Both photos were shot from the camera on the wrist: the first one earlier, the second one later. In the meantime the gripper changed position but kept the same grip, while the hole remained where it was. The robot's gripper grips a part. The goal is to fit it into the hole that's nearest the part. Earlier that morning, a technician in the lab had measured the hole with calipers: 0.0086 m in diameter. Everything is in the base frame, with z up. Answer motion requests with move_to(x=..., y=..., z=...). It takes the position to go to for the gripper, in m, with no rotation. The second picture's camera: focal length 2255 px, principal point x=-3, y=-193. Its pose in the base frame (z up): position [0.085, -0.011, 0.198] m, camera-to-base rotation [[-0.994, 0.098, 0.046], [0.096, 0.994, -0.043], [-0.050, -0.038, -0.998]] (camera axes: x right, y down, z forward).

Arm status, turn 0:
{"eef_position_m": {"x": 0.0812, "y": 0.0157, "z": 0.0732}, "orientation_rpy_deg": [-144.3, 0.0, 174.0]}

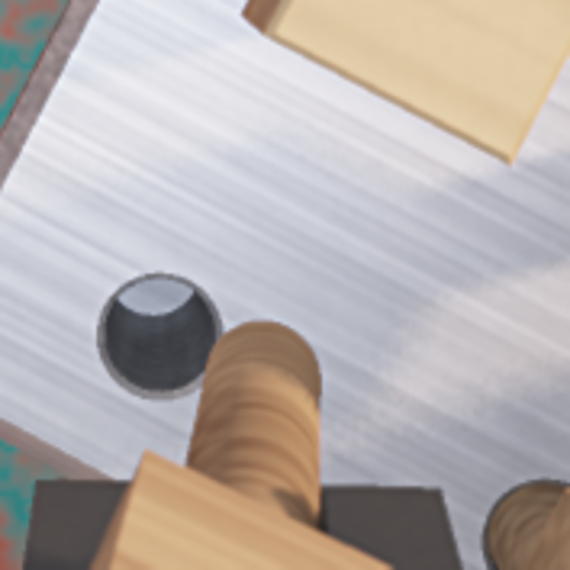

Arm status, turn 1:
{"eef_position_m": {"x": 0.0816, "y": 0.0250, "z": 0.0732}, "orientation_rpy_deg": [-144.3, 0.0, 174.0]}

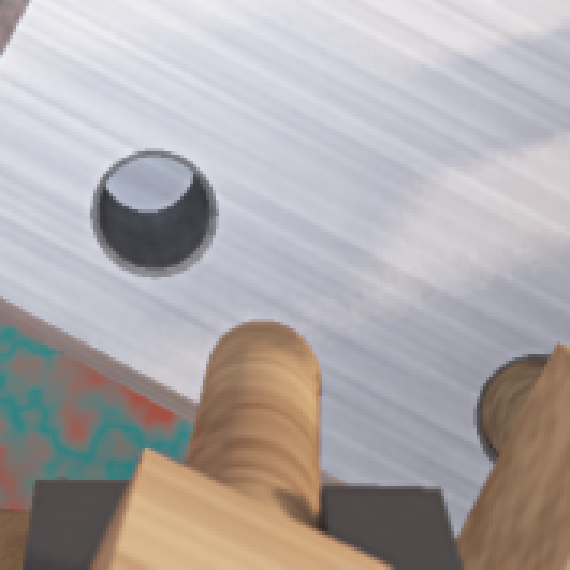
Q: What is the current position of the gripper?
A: {"x": 0.0816, "y": 0.0250, "z": 0.0732}
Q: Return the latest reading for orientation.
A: [-144.3, 0.0, 174.0]
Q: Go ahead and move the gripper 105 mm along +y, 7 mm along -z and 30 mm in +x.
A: move_to(x=0.1116, y=0.1300, z=0.0662)
